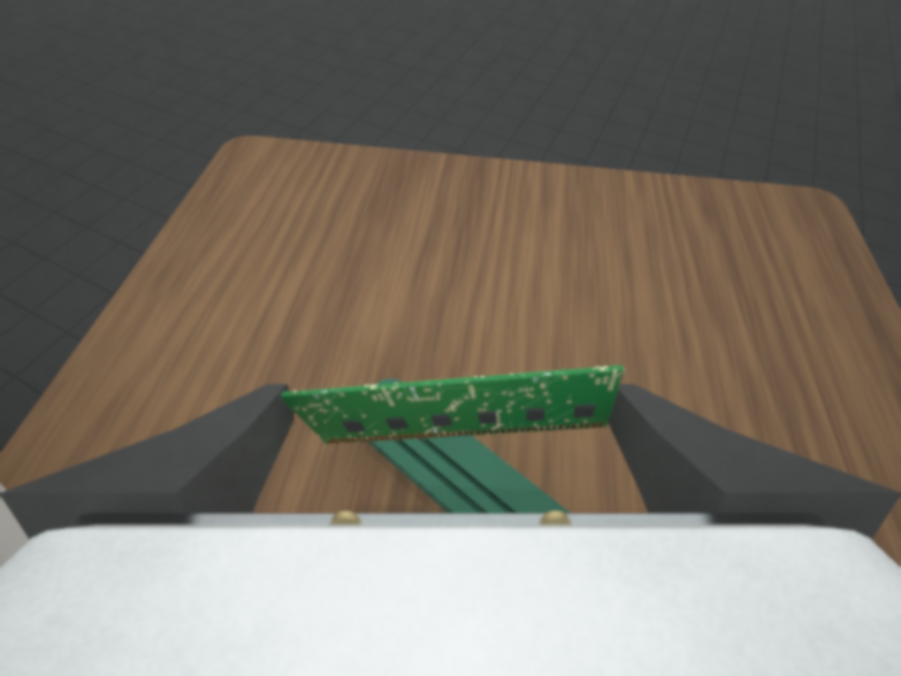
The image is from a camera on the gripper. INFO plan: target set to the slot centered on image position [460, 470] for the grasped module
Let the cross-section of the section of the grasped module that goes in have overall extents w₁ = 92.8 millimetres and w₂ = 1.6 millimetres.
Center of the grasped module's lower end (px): (459, 434)
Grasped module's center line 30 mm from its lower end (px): (443, 387)
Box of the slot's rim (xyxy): [375, 399, 562, 555]
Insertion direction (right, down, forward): [0.00, 0.52, 0.86]
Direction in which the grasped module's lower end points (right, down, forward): [0.16, 0.61, 0.77]
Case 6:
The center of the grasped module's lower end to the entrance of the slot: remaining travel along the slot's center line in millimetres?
Can't tell exactly from nearly end-on: roughly 19 to 37 mm. A side view would settle it.
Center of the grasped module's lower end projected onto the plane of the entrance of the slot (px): (458, 459)
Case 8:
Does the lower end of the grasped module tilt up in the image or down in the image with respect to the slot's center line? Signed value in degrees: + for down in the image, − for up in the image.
+7
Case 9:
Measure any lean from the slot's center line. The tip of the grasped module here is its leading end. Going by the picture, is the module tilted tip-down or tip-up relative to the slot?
tip-down
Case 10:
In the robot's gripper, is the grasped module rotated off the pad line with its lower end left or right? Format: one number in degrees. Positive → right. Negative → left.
+9
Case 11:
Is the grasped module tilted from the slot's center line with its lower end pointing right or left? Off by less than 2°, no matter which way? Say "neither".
Right
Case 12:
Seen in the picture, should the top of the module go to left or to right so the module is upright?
right
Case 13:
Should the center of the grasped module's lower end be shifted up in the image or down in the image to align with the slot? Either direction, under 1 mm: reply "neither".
Down
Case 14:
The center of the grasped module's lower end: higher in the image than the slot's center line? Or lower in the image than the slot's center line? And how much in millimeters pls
Higher, 4.2 mm
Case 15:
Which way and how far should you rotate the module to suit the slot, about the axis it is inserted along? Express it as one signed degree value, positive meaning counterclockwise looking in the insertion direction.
-39°
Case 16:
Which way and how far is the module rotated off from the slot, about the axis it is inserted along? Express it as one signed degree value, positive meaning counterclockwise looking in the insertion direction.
+39°
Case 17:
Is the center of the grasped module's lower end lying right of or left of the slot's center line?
Left
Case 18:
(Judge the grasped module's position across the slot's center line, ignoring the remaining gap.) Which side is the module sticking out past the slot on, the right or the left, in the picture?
left
